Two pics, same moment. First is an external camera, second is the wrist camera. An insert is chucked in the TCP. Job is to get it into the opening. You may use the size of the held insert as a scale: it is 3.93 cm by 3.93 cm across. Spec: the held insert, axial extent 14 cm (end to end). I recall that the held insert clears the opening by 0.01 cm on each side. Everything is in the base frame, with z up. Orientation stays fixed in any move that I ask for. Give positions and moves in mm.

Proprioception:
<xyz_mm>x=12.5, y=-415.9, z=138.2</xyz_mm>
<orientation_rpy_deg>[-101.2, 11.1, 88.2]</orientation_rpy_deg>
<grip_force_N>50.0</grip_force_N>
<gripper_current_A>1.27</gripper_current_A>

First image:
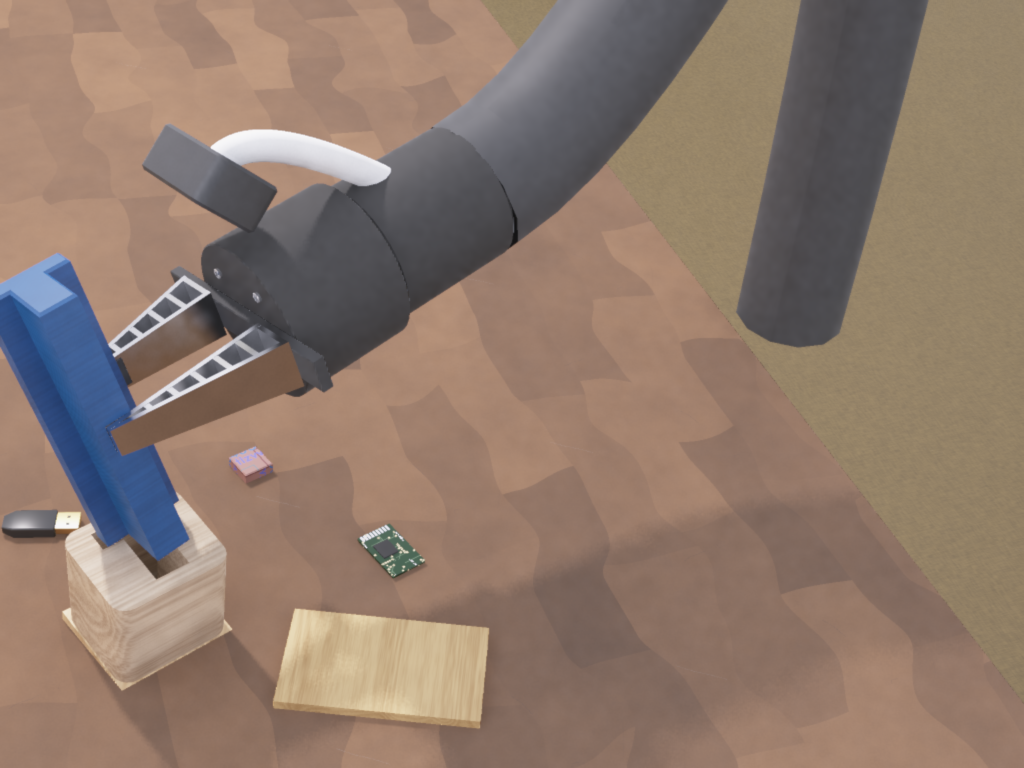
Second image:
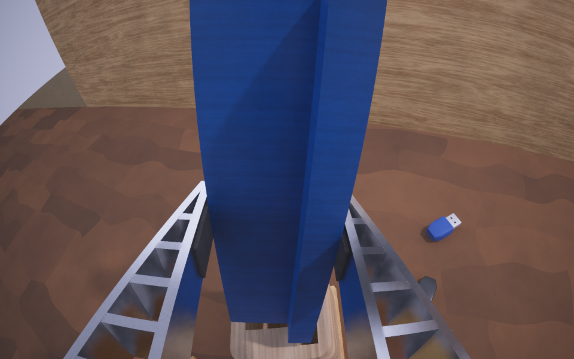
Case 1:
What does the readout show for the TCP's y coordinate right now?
-415.9 mm

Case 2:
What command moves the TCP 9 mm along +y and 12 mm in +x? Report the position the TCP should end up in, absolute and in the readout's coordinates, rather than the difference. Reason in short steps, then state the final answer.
Now at x=12.5, y=-415.9, z=138.2
Move by x=12.0, y=9.0, z=0.0
x: 12.5 + 12.0 = 24.5
y: -415.9 + 9.0 = -406.9
z: 138.2 + 0.0 = 138.2
Answer: x=24.5, y=-406.9, z=138.2

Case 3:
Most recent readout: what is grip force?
50.0 N
